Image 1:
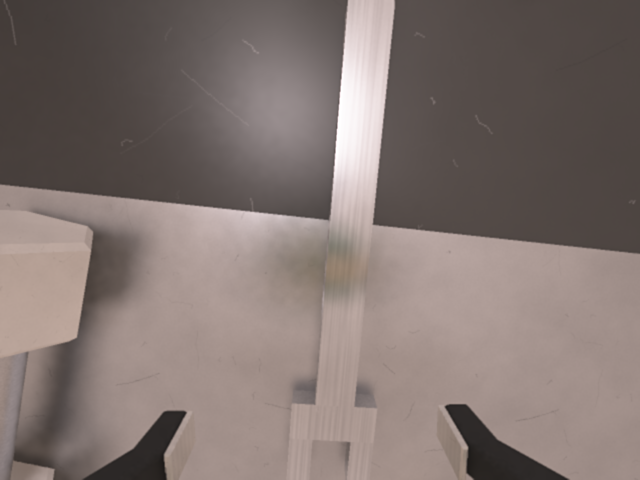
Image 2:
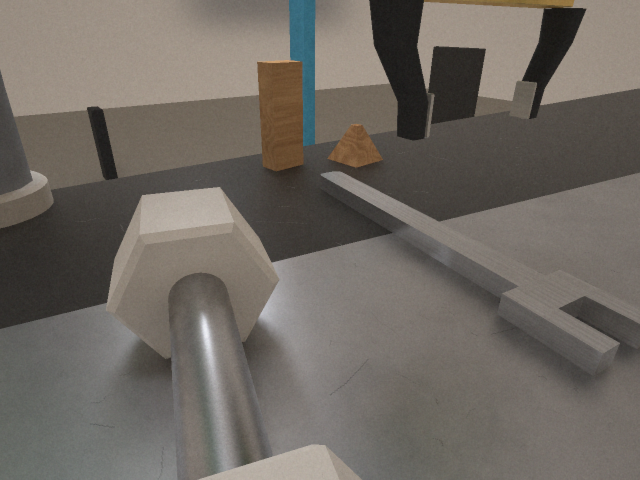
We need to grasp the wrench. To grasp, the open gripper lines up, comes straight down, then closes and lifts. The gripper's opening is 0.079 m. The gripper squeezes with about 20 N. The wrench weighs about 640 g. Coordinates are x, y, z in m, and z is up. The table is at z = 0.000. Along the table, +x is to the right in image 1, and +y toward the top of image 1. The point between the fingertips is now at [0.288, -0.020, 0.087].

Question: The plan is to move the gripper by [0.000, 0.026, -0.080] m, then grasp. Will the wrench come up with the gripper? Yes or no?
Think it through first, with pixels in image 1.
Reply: Open fingertips: [240, 281] and [387, 278]
Their height above the table: 0.007 m
Way in: clear.
The fingers overlap it by 0.005 m from their tips.
Width at the pads: 0.021 m
Once gripped, the pads press on it head-on.
Weight: about 640 g
Center of mass: [344, 284], 0.003 m horizontally from the middle of where it's gripped
The pads can hold that.
Answer: Yes

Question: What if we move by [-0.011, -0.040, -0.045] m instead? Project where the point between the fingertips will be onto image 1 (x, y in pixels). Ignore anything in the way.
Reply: [292, 435]

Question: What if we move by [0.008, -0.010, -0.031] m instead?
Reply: [335, 395]
